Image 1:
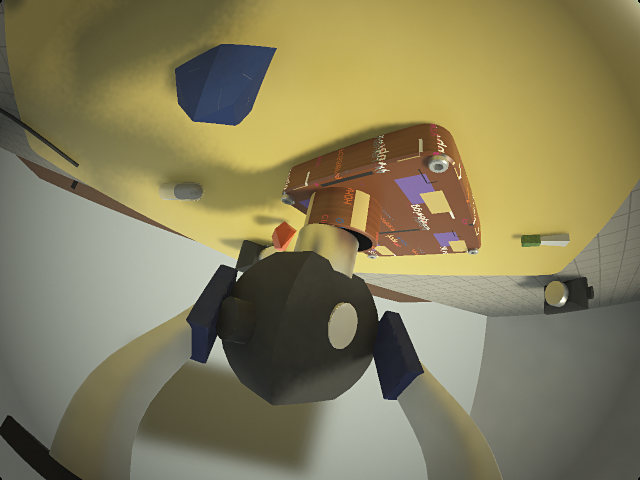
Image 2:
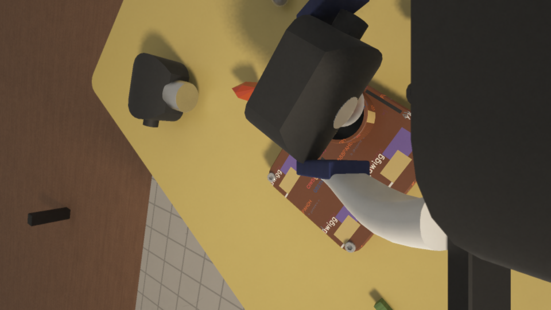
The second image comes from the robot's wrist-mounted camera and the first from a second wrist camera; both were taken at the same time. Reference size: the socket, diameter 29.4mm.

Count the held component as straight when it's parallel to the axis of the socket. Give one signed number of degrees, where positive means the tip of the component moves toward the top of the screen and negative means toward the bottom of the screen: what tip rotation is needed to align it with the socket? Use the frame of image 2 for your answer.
2
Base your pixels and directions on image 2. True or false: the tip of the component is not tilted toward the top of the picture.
True
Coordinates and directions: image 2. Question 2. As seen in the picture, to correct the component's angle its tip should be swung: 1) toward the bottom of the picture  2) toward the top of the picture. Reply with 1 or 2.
2
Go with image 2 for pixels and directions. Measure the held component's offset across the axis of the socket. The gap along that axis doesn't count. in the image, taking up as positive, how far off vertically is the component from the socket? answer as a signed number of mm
+5.8 mm
